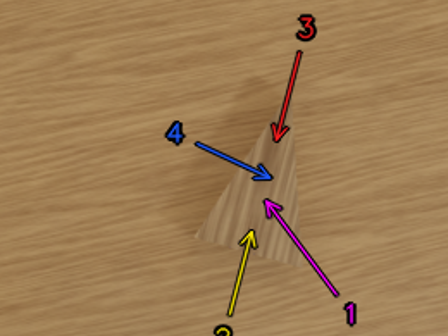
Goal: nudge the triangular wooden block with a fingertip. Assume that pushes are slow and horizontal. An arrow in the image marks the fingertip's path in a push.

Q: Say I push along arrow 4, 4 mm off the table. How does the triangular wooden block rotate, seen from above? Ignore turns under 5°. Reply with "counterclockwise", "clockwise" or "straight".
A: clockwise
